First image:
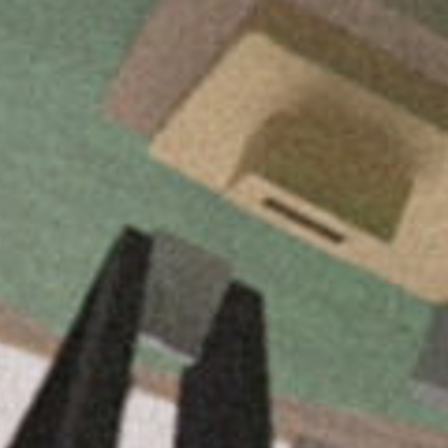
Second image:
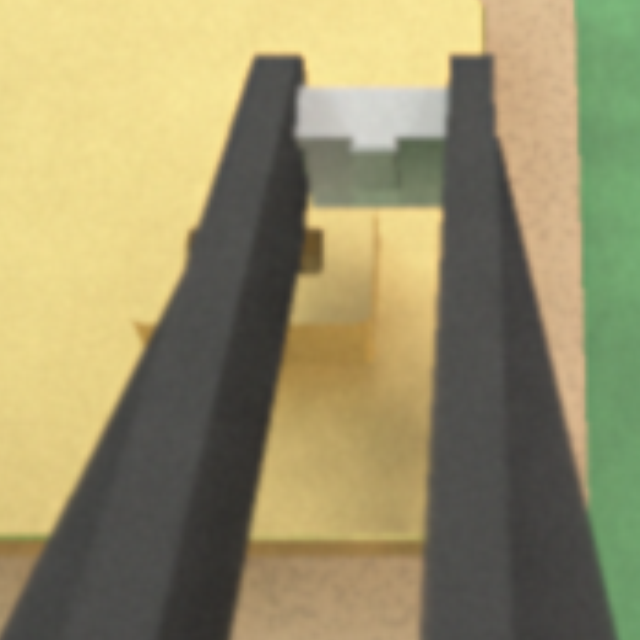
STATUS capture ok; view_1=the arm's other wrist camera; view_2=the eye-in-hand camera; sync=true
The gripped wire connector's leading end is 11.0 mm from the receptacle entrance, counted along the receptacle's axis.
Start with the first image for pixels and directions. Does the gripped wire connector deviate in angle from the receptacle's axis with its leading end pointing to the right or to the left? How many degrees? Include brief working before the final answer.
Leading end at x=193, y=248
10 mm back along its center line: x=165, y=309
If it were straight, that would be at x=165, y=309
The difference has a component of 0.0 px to the right
At about 7.04 px/mm, that's 0.0 / 7.04 = 0.0 mm
Its back end leans asin(0.0 / 10) = 0° that way
Final answer: 0°
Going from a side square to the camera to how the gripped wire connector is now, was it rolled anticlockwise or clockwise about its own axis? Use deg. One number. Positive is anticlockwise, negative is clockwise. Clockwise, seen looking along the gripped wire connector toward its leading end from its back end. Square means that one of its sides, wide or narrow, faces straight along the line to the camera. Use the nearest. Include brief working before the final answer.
Across its leading end, its midline runs from x=154, y=227 to x=233, y=268
Square to the camera, that would run from x=153, y=229 to x=234, y=266
So it's rolled about 9° clockwise
Final answer: -9
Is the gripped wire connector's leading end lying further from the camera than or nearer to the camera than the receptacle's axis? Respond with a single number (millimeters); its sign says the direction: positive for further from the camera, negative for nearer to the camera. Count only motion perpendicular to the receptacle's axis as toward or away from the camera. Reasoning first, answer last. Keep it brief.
The first image: leading end at x=193, y=248, receptacle at x=304, y=221
The second image: leading end at x=381, y=188, receptacle at x=254, y=251
Let g be the gap along the axis, d the offset away from the first image's camera, and s the offset to the right in the first image
s ≈ -13.1 mm
In the first image it looks 9.8 mm out along the axis: 0.95 g + 0.33 d + 0.01 s = 9.8
In the second image it looks 2.6 mm out along the axis: 0.43 g + 0.9 d + 0.08 s = 2.6
Solving: g = 10.8 mm, d = -1.1 mm
Final answer: -1.1
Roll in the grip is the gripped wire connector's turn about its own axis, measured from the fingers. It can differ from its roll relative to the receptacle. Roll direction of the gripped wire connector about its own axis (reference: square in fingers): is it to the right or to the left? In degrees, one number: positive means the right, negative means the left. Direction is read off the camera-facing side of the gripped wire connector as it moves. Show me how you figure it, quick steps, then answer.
Across its leading end, its midline runs from x=154, y=227 to x=233, y=268
Square in the fingers, that would run from x=154, y=227 to x=233, y=268
So it's rolled about 0°
Final answer: 0
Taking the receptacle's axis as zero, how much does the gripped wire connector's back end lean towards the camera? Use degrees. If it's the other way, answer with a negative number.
0
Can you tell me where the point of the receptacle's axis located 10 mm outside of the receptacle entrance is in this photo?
x=278, y=280
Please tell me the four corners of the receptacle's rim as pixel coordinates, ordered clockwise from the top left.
x=258, y=203, x=269, y=196, x=350, y=238, x=337, y=245
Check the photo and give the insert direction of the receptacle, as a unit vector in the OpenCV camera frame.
[0.39, -0.87, 0.30]
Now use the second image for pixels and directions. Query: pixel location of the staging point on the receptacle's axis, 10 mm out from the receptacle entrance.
x=243, y=207
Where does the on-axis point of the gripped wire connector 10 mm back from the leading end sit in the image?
x=376, y=139
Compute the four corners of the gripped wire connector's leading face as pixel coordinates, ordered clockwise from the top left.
x=314, y=167, x=450, y=167, x=450, y=210, x=312, y=210
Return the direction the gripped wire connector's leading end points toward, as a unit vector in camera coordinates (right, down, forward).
[0.00, 0.53, 0.85]
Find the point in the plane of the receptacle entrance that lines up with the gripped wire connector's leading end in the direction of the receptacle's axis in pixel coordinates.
x=387, y=238
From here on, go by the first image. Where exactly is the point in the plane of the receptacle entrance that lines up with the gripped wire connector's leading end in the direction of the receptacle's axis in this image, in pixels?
x=223, y=182
